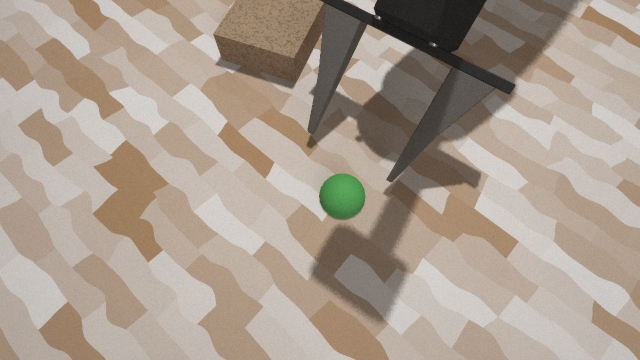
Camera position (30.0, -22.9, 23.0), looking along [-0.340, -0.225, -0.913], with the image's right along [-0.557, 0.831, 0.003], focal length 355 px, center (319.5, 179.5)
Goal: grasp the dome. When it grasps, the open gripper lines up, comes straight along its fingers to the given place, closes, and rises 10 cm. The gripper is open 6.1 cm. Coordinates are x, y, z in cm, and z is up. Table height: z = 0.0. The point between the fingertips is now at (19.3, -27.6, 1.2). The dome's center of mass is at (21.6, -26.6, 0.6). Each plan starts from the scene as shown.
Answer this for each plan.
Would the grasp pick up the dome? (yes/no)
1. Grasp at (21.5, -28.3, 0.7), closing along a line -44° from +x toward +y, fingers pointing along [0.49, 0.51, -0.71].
no
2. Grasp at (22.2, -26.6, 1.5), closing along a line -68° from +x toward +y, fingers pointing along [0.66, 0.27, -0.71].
no
